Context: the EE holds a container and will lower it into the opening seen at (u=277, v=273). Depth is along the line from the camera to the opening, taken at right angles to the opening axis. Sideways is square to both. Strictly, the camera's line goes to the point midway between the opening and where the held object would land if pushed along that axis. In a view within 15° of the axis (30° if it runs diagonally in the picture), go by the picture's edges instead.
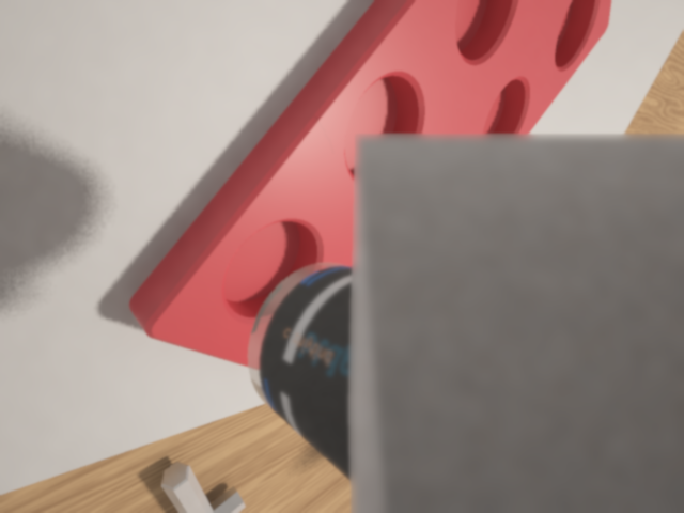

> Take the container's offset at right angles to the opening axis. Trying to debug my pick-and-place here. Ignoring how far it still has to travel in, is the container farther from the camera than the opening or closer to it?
Closer
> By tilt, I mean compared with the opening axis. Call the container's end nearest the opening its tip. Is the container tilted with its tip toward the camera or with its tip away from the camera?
It's tilted 18° with its tip away from the camera.
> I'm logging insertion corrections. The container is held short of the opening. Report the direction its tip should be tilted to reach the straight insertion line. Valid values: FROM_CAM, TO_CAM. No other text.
TO_CAM
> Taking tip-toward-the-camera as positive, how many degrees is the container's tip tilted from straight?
-18 degrees
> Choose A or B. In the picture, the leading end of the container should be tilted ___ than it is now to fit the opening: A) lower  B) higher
B
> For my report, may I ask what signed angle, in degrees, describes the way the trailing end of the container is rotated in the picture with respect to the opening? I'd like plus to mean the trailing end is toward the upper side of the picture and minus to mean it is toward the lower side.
+10°
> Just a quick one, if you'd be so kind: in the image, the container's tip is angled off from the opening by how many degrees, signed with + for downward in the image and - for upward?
+10°
